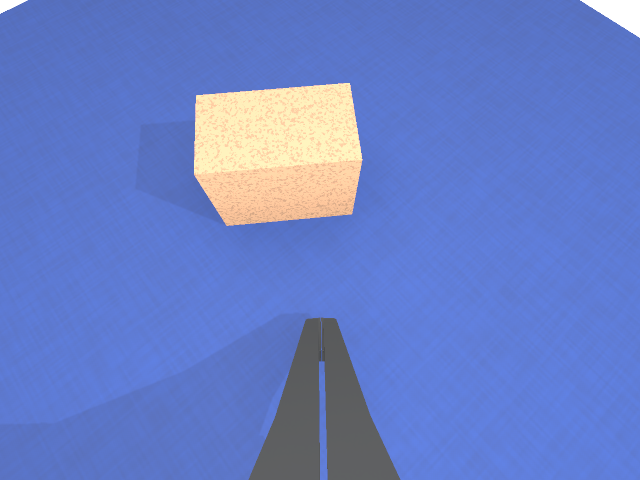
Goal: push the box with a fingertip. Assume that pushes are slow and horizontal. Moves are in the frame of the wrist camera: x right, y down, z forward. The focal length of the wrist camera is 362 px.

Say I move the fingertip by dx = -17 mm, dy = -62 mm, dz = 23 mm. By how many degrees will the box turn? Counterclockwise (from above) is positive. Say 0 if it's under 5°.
0

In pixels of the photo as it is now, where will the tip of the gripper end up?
(284, 178)

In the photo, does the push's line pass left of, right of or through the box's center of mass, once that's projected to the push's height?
Through it
